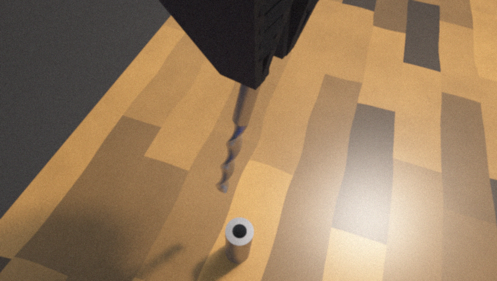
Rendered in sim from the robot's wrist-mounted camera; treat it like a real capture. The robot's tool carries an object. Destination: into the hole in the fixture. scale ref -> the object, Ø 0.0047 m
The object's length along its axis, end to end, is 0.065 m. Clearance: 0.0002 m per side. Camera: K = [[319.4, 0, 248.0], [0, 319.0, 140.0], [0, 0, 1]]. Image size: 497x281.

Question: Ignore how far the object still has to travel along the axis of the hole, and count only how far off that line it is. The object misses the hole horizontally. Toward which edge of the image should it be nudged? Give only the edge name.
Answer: right

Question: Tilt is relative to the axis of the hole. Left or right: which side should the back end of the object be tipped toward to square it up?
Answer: Left

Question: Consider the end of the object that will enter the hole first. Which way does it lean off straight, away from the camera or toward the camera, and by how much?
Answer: Toward the camera, 3.9°

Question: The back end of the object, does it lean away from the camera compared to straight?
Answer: Yes

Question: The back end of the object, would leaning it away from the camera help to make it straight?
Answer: No

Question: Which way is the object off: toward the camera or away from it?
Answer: Away from the camera, 12.5 mm.

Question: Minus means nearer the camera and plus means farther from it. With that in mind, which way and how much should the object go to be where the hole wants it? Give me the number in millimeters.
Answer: -12.5 mm

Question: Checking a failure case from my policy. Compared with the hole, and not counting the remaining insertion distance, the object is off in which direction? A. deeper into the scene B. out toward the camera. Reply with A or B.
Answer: A
